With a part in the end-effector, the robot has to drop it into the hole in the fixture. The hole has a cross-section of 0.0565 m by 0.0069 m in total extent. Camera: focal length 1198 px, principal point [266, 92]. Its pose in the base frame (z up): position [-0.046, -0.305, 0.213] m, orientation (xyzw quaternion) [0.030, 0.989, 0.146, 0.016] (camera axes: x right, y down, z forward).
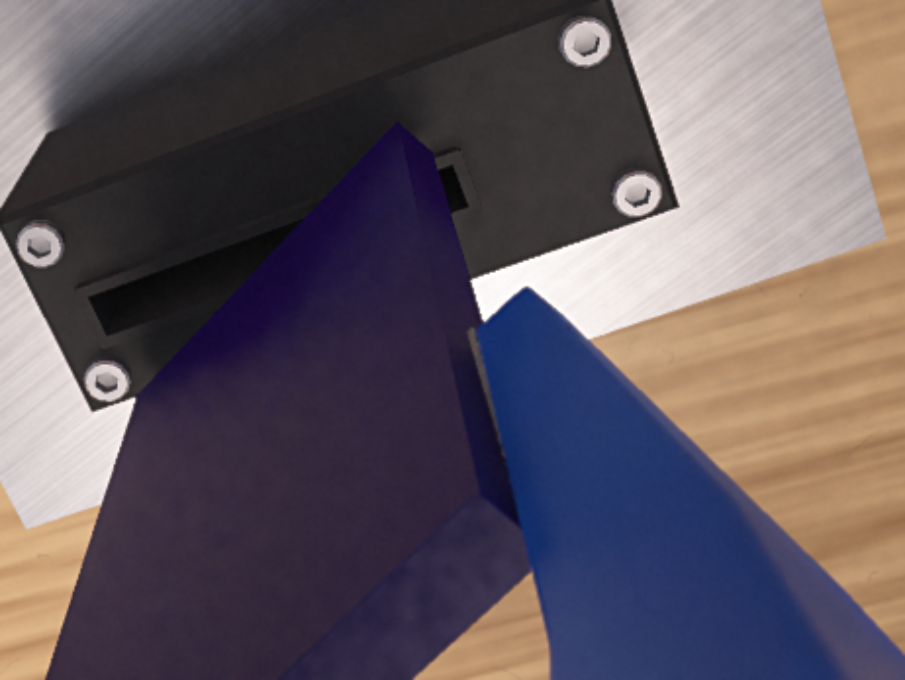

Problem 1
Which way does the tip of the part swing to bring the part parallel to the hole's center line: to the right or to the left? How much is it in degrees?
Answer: left, 2°
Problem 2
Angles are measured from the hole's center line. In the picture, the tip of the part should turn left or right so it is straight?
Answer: left
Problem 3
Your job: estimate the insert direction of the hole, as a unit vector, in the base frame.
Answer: [0.00, 0.00, -1.00]
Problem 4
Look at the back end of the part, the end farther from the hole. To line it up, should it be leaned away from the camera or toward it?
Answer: Away
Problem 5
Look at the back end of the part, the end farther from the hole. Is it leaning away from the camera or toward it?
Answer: Toward it
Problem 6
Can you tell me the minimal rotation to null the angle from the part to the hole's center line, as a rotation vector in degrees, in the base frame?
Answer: [-4, -1, 0]
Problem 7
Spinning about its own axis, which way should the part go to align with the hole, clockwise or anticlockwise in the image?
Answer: It should go clockwise.
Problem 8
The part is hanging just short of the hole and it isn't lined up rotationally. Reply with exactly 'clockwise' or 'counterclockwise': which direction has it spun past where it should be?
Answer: counterclockwise
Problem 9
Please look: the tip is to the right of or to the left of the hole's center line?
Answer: right
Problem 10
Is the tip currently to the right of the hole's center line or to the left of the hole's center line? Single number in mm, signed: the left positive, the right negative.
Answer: -1
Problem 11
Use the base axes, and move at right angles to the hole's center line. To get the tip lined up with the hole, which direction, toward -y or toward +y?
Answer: -y
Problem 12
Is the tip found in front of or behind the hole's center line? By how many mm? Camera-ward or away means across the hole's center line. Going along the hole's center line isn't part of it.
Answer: behind, 3 mm
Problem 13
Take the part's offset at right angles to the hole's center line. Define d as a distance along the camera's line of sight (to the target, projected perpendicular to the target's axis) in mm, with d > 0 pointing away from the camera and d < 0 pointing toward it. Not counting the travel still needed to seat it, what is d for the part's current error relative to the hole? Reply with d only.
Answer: 3
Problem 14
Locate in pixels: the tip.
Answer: [279, 277]
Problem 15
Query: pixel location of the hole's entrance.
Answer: [275, 252]
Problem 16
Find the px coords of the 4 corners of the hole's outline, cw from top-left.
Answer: [87, 297], [452, 164], [469, 207], [106, 336]
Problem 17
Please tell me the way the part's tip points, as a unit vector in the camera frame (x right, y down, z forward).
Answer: [0.05, -0.23, 0.97]
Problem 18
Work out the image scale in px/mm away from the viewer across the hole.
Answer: 6.4
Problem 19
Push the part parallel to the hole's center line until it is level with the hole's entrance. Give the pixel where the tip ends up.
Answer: [280, 269]
